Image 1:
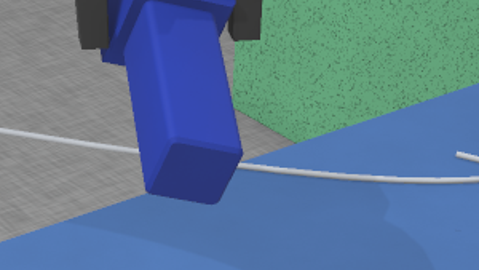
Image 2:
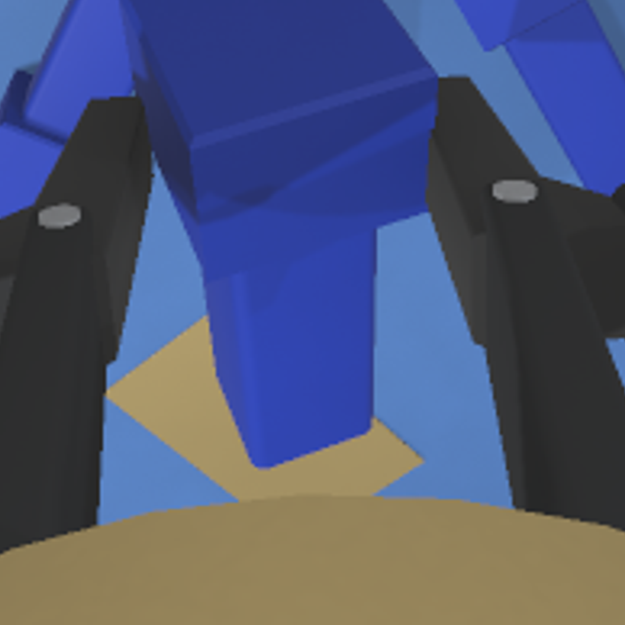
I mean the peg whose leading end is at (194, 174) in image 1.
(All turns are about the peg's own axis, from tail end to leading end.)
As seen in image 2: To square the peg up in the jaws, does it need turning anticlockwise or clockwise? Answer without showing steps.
clockwise

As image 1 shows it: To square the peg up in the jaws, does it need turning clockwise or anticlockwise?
anticlockwise
